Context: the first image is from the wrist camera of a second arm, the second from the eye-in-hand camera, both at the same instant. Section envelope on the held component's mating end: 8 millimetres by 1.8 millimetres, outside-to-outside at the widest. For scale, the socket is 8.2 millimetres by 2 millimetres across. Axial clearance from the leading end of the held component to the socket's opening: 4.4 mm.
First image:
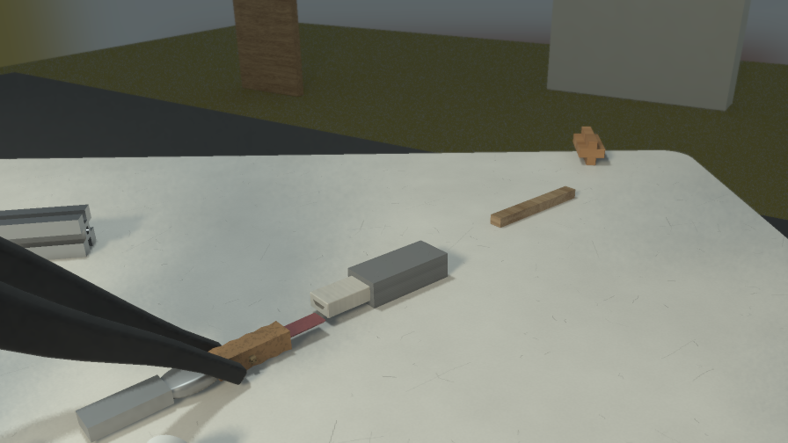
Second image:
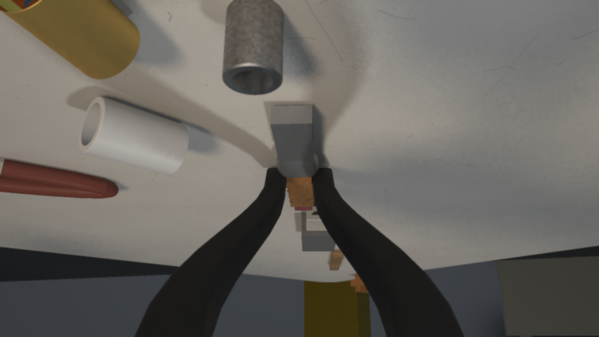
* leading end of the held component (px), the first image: [320, 318]
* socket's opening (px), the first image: [318, 305]
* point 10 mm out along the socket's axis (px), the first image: [297, 313]
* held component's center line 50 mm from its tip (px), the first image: [205, 370]
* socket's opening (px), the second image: [320, 212]
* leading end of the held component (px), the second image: [303, 208]
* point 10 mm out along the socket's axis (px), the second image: [320, 207]
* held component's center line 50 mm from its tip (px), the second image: [298, 169]
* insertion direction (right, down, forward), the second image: [0.02, 0.35, 0.94]
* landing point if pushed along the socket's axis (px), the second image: [303, 211]
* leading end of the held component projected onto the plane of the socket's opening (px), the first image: [329, 314]
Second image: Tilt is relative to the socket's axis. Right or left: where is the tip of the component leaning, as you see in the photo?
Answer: right
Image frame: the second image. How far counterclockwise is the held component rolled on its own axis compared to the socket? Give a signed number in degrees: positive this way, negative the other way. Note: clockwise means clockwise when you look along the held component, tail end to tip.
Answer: 0
